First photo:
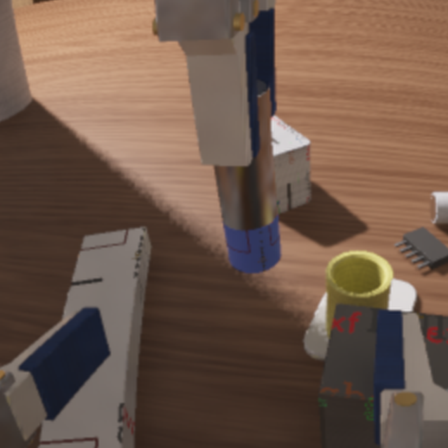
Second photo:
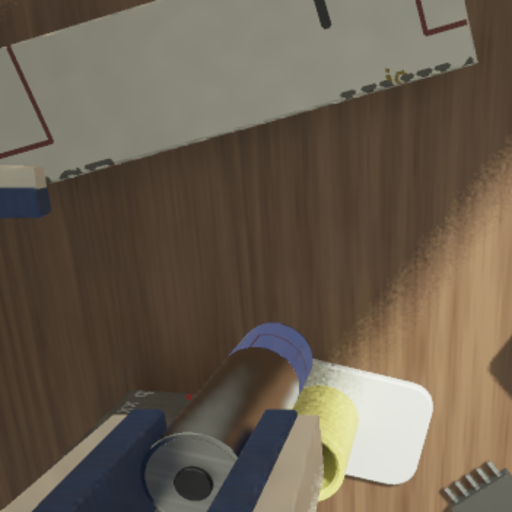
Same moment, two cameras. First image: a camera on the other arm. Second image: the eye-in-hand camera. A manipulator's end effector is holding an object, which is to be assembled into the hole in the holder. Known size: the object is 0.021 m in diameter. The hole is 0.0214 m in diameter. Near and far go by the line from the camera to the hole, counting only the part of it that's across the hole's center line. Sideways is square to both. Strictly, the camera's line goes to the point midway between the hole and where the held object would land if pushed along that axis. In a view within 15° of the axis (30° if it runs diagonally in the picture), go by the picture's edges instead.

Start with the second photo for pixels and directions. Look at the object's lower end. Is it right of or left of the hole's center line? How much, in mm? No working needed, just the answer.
left, 21.6 mm
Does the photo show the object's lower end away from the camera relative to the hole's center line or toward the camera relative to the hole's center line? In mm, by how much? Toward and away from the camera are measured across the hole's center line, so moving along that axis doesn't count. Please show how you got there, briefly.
The second photo: tip at [276, 357], hole at [303, 467]
The first photo: tip at [255, 256], hole at [359, 273]
Let g be the gap along the axis, d the offset away from the second photo's camera, and s the offset to the right in the second photo
s ≈ -21.6 mm
In the second photo it looks -27.0 mm out along the axis: 0.54 g + 0.84 d + 0.08 s = -27.0
In the first photo it looks 4.3 mm out along the axis: 0.73 g - 0.32 d + 0.6 s = 4.3
Solving: g = 8.2 mm, d = -35.3 mm
Answer: toward, 35.3 mm
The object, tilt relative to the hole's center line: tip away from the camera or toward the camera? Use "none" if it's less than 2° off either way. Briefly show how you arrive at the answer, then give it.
If it were straight, the object would be seen about 25° from end-on
It's seen about 24° from end-on
Its rear end leans 25 - 24 = 1° toward the camera, so its tip points away from the camera
Answer: none
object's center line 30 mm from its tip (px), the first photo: [247, 192]
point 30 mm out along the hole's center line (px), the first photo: [363, 213]
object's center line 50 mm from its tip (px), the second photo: [225, 435]
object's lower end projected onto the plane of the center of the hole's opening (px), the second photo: [283, 347]
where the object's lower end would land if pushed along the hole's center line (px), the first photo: [257, 271]
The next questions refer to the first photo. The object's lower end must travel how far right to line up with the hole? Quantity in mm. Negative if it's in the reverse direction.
41.4
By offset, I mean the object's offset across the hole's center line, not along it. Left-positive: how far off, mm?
41.4 mm
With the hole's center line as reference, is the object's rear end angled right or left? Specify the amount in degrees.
left, 1°
